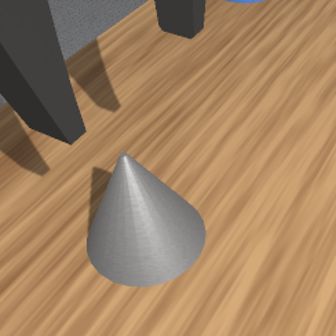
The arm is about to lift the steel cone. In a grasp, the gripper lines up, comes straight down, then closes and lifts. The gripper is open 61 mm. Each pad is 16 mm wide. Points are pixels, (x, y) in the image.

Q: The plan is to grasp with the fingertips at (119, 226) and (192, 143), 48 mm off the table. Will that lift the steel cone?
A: No.
